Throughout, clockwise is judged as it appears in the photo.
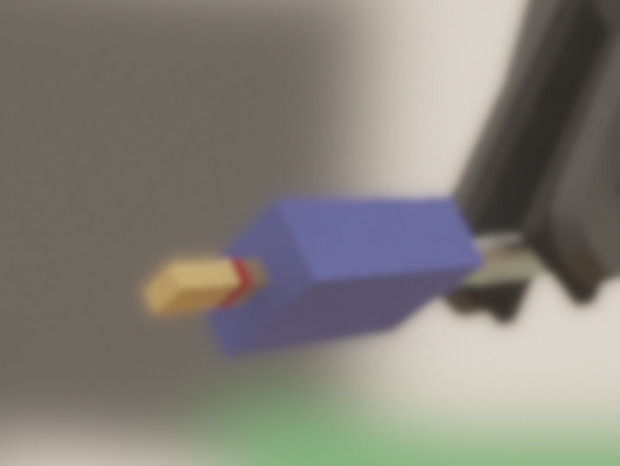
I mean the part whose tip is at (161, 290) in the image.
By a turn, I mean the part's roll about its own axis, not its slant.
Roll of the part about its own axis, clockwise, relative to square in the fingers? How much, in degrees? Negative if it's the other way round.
-18

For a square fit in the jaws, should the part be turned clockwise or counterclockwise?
Clockwise
